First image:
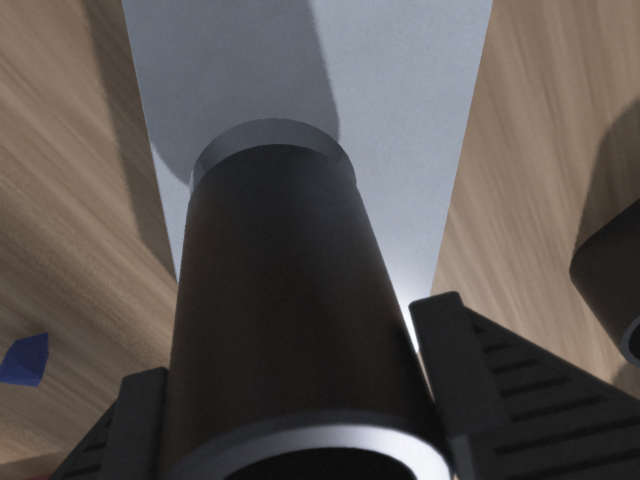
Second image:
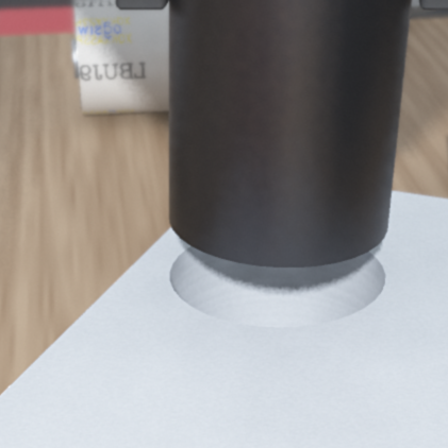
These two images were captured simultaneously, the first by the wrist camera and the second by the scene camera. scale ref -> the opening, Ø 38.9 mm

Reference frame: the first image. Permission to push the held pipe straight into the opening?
Yes. It's lined up and straight, so guide it straight in.
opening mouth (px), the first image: [274, 194]
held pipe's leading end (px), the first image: [276, 223]
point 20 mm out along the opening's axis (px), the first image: [278, 249]
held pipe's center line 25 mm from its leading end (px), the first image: [286, 303]
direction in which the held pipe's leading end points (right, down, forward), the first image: [-0.14, -0.61, 0.78]
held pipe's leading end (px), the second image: [278, 218]
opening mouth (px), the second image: [277, 273]
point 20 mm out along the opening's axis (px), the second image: [279, 169]
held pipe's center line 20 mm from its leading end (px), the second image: [284, 108]
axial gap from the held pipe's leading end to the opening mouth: 10.9 mm
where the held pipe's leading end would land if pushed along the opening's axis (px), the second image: [277, 273]
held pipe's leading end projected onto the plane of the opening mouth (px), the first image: [274, 195]
